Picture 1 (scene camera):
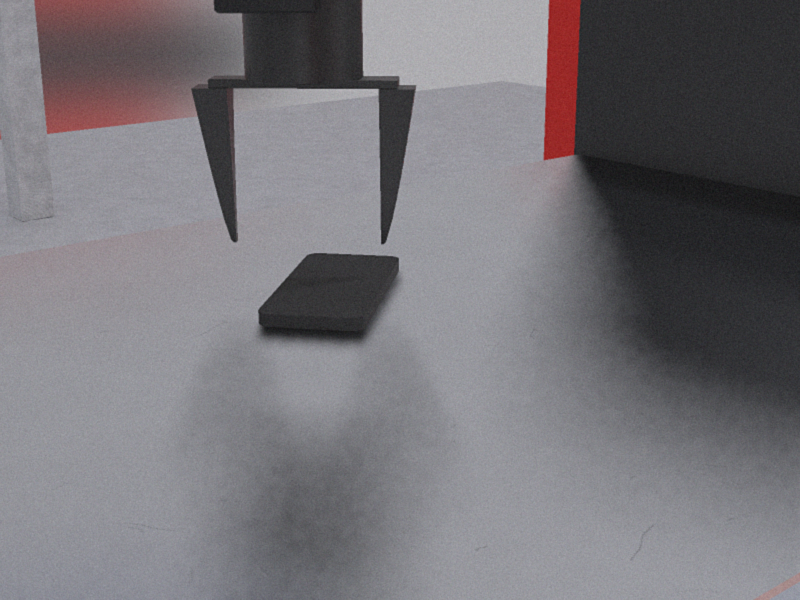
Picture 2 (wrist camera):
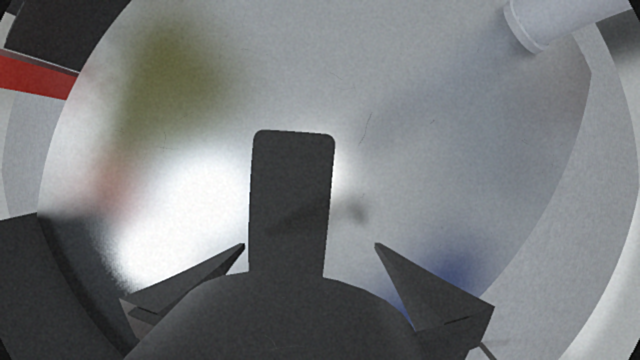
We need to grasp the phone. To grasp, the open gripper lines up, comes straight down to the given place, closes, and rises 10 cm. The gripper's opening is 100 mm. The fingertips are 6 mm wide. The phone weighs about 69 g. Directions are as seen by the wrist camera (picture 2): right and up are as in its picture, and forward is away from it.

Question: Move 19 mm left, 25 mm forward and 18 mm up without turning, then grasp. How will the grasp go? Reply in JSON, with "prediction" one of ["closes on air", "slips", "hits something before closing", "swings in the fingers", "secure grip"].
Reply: {"prediction": "secure grip"}

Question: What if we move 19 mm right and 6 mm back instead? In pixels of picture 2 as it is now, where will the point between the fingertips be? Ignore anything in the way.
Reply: (334, 249)
